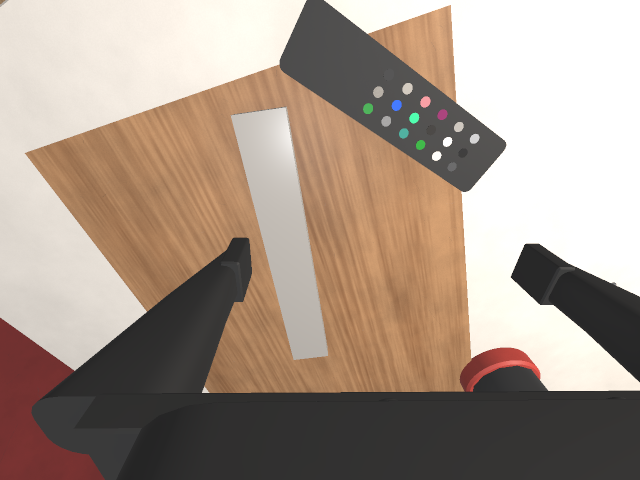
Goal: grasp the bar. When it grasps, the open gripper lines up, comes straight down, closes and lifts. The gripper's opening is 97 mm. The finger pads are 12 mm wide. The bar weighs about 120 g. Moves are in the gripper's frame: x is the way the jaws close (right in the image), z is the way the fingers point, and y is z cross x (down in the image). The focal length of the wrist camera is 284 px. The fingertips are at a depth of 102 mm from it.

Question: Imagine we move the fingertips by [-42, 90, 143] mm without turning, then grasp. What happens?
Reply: It's held firmly, and lifts cleanly.

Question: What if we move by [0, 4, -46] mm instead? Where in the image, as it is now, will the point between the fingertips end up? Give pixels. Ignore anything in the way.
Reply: [433, 382]

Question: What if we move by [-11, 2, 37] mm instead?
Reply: [344, 221]

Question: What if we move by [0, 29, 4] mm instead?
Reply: [373, 312]
